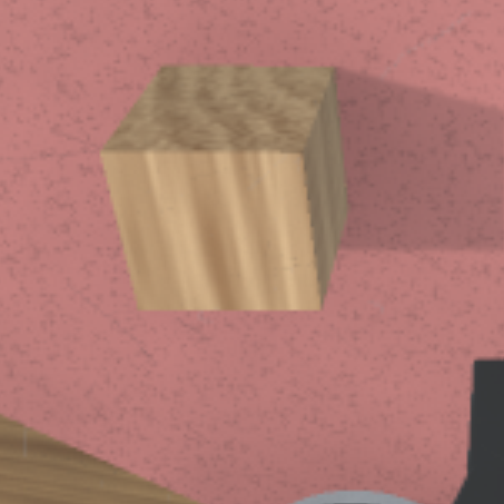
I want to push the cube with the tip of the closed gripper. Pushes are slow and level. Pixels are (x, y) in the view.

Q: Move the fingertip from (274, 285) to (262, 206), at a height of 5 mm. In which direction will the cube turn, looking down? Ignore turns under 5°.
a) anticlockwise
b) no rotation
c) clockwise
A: b
